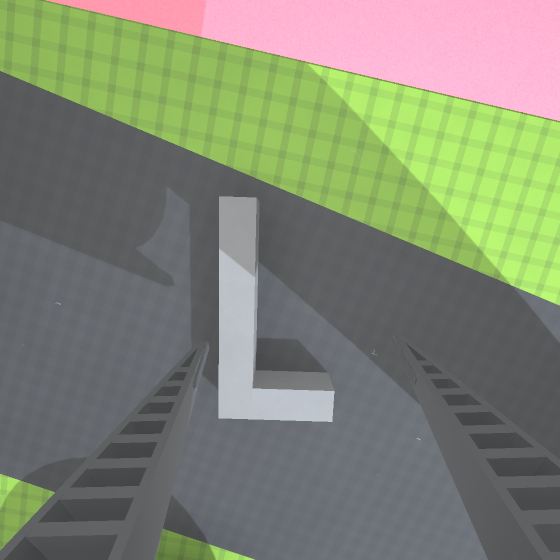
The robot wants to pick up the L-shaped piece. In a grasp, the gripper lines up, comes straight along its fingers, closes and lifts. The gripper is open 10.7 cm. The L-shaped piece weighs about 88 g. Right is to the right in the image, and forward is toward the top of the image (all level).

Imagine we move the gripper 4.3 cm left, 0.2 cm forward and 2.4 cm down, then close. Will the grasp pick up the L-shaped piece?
Yes.

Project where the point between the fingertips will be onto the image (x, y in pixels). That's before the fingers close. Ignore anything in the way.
(232, 326)
